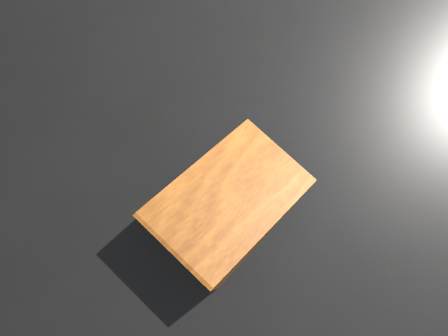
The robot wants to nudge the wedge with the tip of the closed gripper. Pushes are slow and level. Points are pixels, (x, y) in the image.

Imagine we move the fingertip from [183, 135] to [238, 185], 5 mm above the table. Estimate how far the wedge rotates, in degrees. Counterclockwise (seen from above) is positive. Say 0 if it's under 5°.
-41
